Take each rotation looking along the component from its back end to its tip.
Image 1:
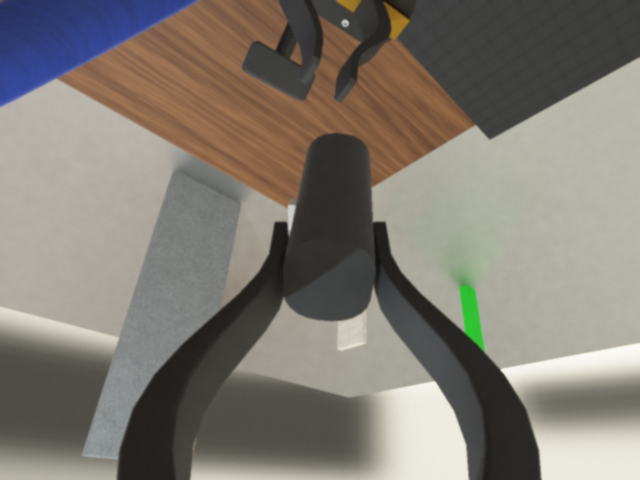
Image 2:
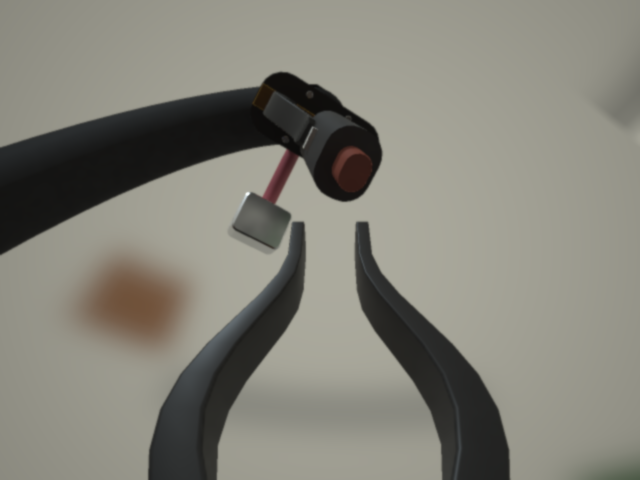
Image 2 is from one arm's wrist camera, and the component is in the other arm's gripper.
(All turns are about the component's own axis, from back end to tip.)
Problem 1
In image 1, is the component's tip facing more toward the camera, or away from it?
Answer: away

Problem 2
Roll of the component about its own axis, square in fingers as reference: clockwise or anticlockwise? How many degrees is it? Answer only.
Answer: clockwise, 4°
